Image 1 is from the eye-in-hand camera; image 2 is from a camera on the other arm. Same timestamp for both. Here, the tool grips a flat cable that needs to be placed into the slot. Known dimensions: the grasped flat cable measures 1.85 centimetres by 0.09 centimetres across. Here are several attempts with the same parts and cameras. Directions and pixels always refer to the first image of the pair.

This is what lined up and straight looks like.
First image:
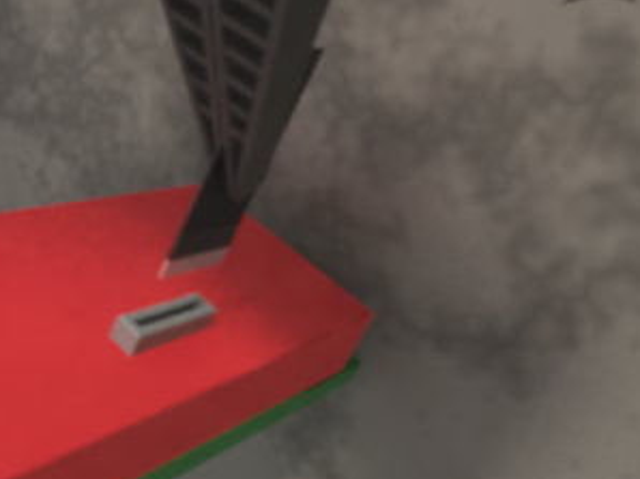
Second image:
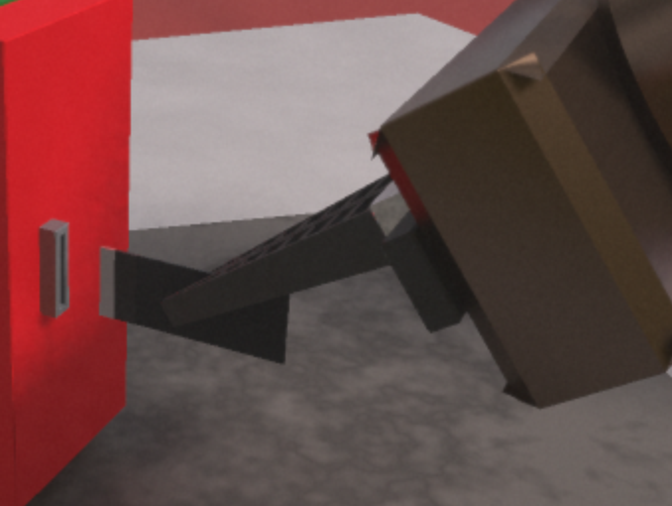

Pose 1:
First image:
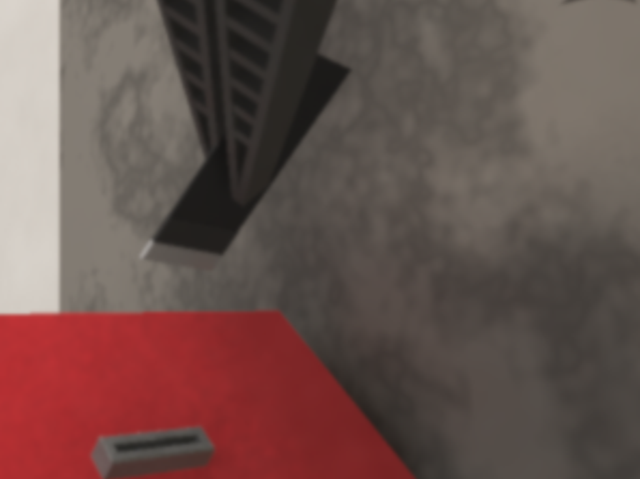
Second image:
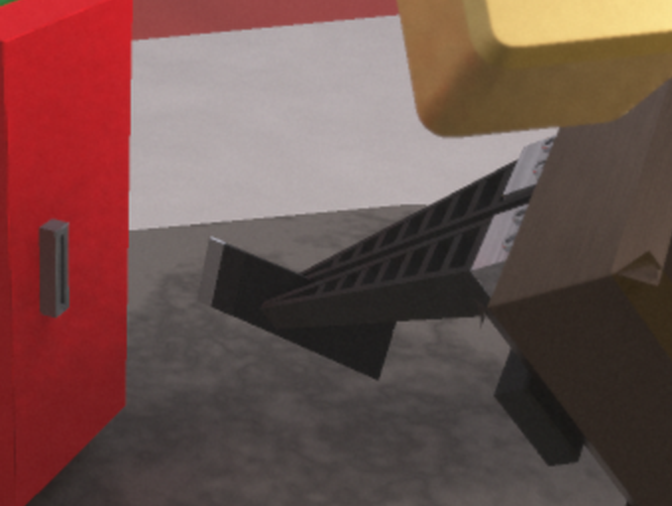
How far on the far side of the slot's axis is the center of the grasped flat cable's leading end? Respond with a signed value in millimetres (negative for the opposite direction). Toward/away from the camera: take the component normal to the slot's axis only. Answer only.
10

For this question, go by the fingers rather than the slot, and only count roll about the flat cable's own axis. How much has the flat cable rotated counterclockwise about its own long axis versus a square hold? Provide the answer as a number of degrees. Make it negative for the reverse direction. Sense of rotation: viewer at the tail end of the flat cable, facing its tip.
-15

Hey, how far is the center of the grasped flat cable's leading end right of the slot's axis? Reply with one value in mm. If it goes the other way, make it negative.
-12
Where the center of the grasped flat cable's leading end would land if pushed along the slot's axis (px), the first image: (120, 385)

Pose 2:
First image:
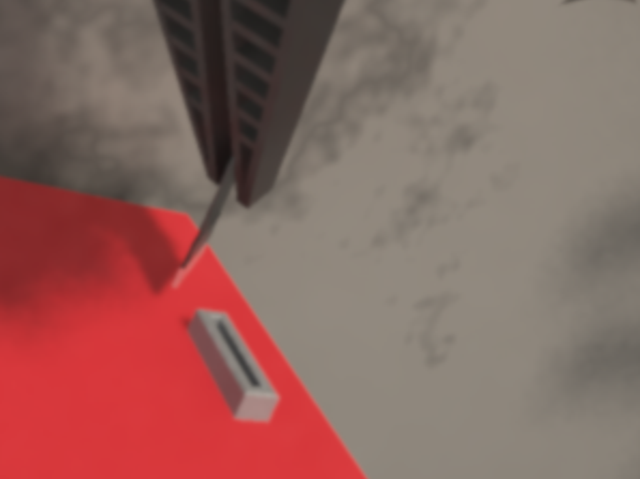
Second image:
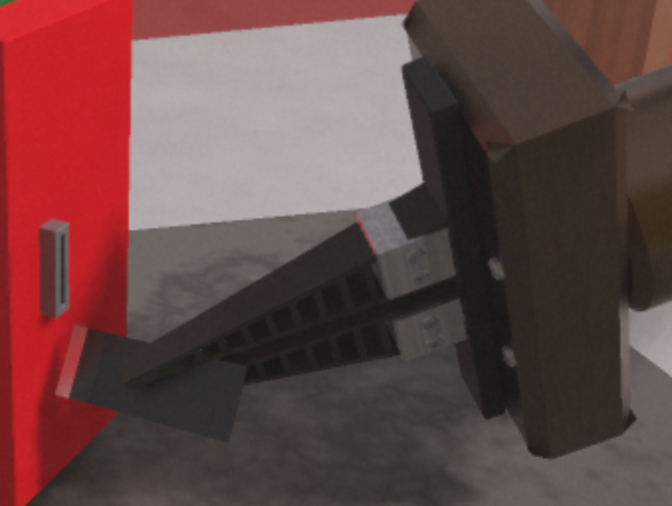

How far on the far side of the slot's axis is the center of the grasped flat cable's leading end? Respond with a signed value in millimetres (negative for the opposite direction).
21

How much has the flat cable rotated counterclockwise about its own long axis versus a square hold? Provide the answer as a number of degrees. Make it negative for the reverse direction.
25

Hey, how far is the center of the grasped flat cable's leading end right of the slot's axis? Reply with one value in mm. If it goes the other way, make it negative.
-13
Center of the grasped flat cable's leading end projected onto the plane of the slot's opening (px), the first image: (186, 271)
